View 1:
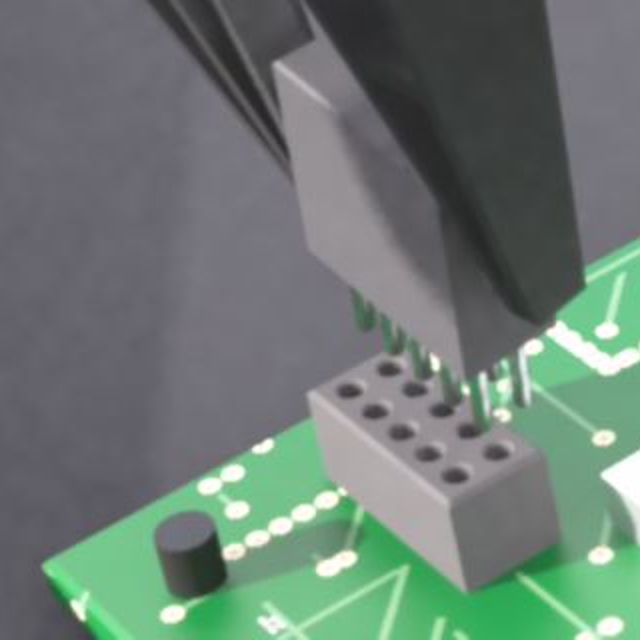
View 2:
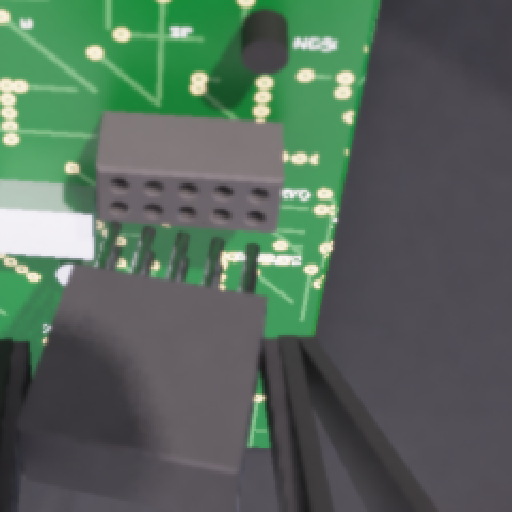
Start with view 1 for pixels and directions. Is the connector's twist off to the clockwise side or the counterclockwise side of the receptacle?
counterclockwise
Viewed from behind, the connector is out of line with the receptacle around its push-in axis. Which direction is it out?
Counterclockwise
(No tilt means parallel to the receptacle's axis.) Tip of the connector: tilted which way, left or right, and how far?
2° to the left
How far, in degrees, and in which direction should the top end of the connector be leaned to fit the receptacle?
2° to the left
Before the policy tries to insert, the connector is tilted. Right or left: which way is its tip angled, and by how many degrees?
Left, 2 degrees
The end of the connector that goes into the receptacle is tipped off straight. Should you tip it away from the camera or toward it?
toward
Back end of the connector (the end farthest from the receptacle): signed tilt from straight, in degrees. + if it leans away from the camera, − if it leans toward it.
-9°
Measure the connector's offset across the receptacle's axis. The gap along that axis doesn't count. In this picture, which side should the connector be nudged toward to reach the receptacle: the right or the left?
It should be nudged toward the left.
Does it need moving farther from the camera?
No.
